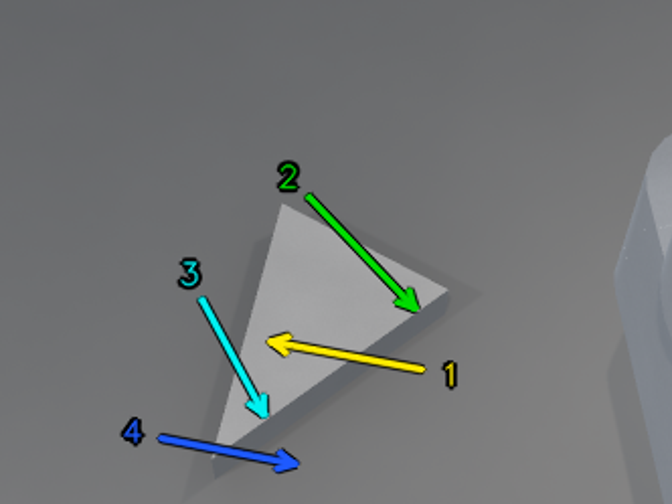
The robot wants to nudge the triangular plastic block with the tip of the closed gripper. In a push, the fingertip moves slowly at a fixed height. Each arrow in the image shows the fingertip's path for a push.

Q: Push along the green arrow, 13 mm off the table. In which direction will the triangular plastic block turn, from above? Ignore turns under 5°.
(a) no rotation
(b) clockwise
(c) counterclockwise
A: b
